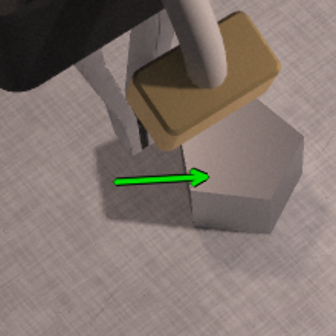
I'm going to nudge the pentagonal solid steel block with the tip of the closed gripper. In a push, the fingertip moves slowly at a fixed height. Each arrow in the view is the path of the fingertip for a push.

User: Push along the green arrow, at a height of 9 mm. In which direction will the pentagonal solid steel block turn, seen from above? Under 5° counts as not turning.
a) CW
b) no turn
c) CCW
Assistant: b
